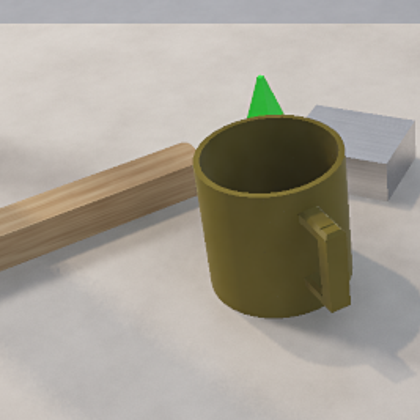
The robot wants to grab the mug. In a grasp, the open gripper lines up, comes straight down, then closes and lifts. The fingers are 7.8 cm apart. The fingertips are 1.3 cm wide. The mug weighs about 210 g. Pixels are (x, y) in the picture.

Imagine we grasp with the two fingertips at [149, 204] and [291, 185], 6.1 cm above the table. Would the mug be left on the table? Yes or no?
No
